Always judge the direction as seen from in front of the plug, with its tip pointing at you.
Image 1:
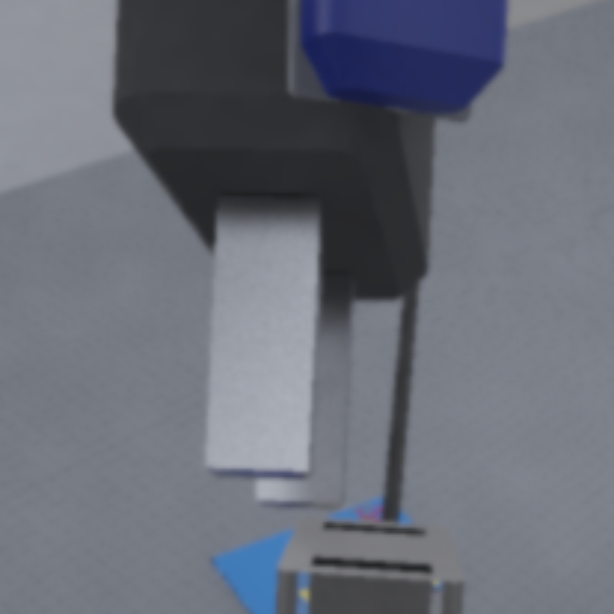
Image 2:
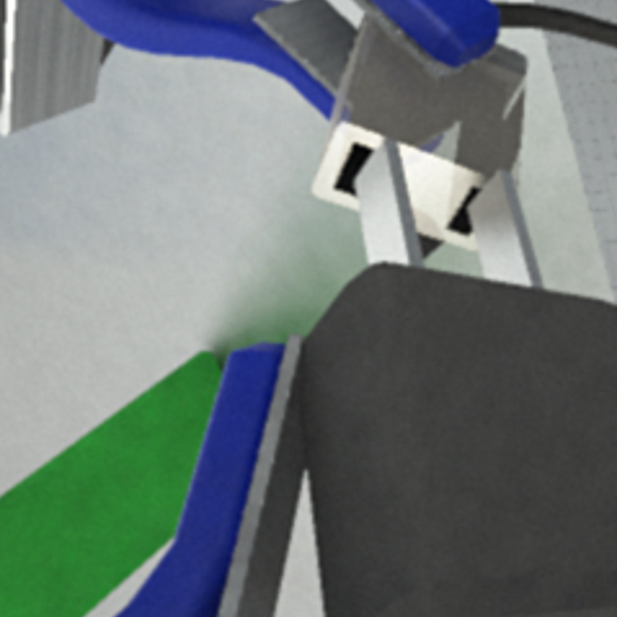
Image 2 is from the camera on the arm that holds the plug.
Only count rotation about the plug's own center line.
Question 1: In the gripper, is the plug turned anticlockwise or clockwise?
Anticlockwise

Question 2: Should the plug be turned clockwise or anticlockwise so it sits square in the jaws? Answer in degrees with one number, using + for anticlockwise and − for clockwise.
-31
